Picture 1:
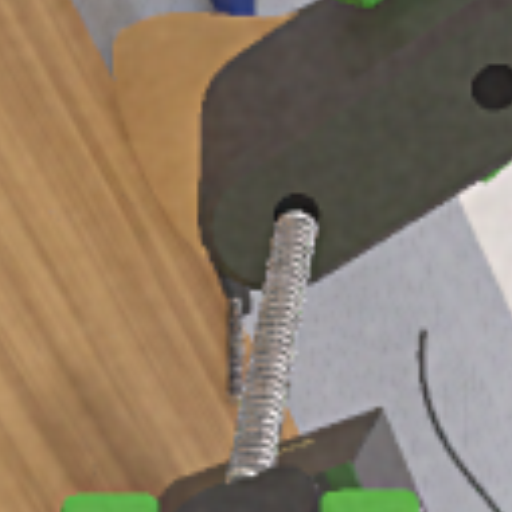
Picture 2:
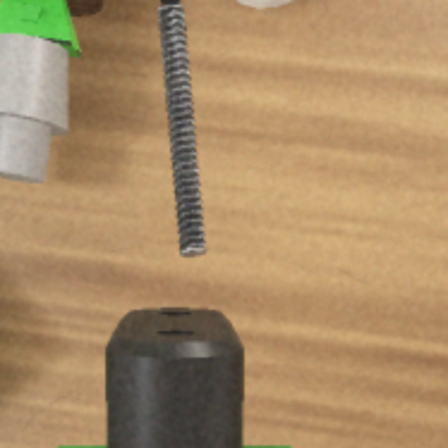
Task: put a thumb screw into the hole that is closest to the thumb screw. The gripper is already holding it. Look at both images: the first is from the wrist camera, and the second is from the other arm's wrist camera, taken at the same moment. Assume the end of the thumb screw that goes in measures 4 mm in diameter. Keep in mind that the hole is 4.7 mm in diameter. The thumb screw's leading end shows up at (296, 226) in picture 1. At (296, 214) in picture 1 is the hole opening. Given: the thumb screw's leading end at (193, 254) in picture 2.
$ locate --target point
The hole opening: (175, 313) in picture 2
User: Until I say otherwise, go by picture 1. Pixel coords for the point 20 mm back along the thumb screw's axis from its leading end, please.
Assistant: (270, 367)
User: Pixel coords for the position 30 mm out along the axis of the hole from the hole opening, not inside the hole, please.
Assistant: (309, 365)
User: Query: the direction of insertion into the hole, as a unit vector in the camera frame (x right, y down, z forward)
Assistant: [0.00, -0.58, 0.81]
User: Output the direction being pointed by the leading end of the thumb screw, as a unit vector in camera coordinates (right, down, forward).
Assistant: [0.15, -0.73, 0.66]
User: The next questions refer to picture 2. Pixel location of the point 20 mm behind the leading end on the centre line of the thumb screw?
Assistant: (180, 112)
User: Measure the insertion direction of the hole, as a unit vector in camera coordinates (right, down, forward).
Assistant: [0.00, 0.97, 0.24]
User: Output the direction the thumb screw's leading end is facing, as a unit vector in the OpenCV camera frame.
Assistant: [0.09, 1.00, 0.00]
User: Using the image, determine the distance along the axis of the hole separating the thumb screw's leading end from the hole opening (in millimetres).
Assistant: 8
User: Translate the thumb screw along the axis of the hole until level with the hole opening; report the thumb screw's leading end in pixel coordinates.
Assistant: (193, 314)
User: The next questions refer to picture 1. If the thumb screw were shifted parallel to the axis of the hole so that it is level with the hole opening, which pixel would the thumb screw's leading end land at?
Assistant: (293, 189)
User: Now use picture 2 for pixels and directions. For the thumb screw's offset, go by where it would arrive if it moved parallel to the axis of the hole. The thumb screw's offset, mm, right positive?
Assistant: 2 mm
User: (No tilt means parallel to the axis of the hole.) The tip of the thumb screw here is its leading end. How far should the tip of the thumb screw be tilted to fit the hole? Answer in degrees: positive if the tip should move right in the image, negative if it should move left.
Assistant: -5.3°
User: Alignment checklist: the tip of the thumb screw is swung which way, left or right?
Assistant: right
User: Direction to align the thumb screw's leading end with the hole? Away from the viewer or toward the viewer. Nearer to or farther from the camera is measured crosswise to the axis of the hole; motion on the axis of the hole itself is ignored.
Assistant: Away
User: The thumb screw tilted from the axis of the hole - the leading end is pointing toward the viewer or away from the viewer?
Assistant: Toward
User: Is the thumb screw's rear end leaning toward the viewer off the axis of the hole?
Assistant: No
